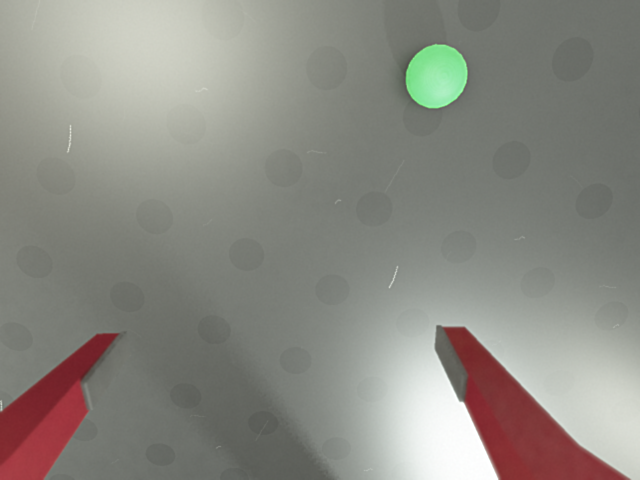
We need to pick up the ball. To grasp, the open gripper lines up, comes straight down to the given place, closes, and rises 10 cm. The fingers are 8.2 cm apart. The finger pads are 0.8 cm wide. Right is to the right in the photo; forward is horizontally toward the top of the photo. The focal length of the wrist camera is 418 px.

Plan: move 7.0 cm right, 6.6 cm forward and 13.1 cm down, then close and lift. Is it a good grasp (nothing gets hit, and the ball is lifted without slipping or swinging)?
Yes.
